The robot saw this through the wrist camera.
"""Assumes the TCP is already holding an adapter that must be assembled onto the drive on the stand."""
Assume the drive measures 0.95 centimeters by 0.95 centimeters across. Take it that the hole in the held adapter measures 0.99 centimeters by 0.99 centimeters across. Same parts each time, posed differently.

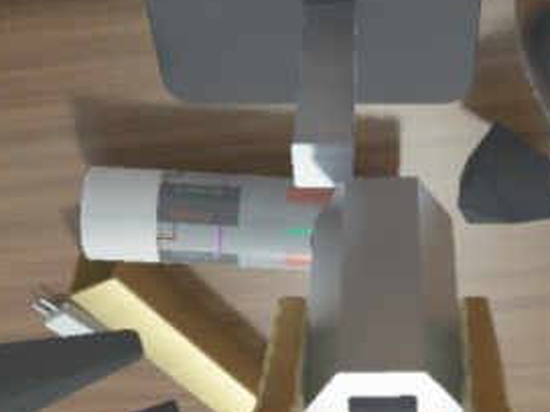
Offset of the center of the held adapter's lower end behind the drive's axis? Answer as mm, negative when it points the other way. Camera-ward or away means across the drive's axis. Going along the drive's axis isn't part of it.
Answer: 5
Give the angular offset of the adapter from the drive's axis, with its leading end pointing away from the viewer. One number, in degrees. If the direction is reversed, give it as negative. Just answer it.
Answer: 0
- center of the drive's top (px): (323, 166)

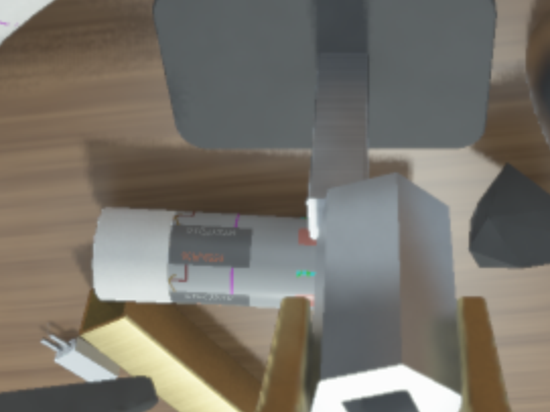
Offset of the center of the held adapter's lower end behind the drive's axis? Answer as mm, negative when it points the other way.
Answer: 0
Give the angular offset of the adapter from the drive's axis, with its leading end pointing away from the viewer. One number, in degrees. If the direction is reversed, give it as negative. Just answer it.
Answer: 0
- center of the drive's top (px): (338, 219)

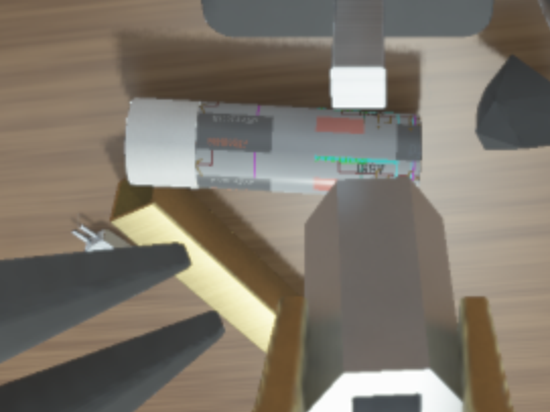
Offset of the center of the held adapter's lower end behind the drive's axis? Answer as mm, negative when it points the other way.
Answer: 3
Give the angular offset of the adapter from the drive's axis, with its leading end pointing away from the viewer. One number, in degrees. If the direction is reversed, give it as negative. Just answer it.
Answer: 3
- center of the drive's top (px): (358, 88)

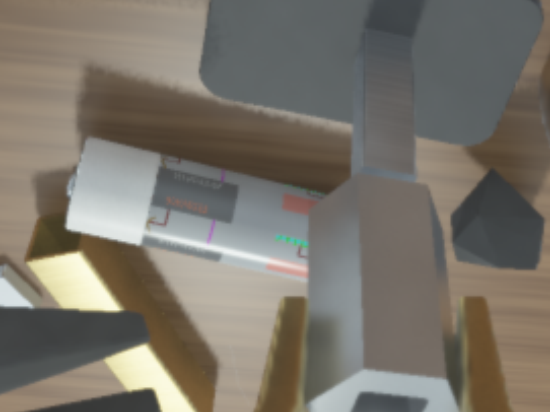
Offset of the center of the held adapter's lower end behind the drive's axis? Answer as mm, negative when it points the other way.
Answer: -1
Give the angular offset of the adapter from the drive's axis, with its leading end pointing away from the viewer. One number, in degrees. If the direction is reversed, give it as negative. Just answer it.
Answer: 0
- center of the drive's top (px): (383, 190)

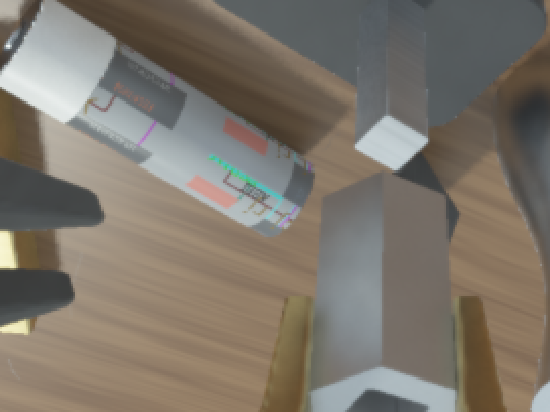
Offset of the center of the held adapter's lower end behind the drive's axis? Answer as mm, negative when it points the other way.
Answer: 2
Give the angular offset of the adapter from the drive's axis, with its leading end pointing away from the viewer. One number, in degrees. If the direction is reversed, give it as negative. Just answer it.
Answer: 0
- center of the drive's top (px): (391, 143)

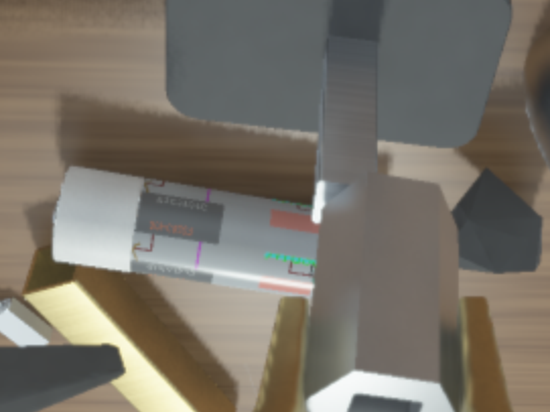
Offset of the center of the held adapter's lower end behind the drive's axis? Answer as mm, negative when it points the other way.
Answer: 2
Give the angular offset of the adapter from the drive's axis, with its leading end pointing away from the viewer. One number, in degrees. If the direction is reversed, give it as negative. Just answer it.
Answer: -2
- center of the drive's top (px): (344, 204)

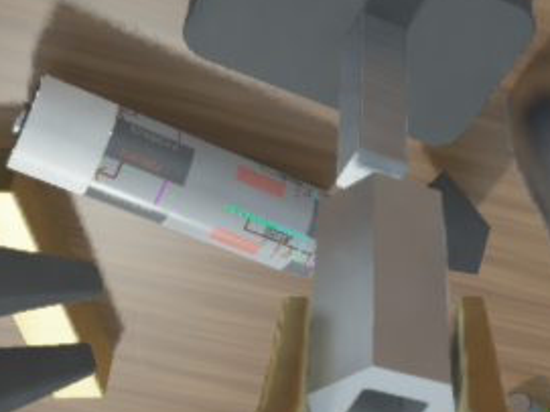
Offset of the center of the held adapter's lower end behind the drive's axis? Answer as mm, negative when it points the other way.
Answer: 1
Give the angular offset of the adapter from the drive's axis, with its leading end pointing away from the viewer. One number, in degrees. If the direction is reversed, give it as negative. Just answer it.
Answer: 0
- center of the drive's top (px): (372, 175)

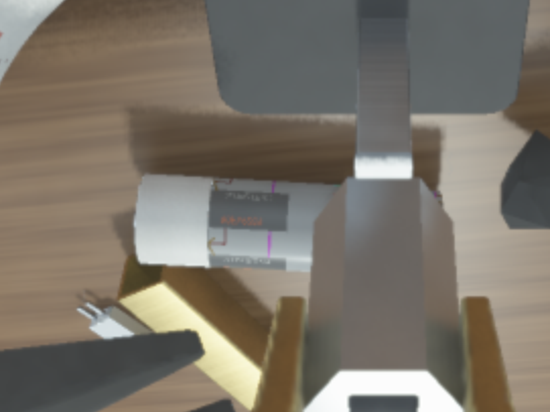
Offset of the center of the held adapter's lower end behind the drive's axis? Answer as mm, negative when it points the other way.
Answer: 0
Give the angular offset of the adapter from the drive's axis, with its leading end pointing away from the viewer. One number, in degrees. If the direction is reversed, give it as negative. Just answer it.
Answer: 0
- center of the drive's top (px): (383, 172)
